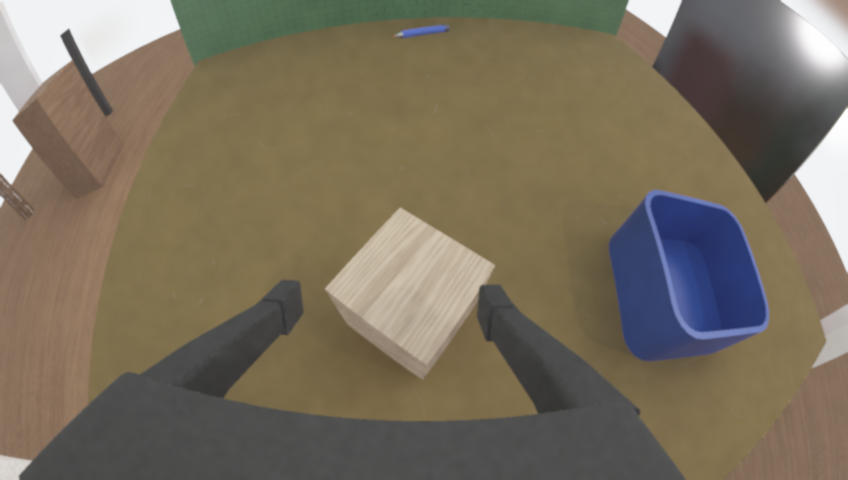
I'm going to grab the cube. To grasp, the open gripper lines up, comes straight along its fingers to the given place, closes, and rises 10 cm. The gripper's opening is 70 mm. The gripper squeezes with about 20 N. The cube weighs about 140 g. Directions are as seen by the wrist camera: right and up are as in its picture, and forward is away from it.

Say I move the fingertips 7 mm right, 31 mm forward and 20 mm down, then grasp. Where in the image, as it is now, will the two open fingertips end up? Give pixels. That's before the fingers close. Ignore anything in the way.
(339, 326) and (480, 328)

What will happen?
It slips out as the fingers close.
